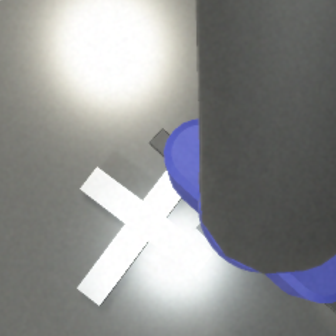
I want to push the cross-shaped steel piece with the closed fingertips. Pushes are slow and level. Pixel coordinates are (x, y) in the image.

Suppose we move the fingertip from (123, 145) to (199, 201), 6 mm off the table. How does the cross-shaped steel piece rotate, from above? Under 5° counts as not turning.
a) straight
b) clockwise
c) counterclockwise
b
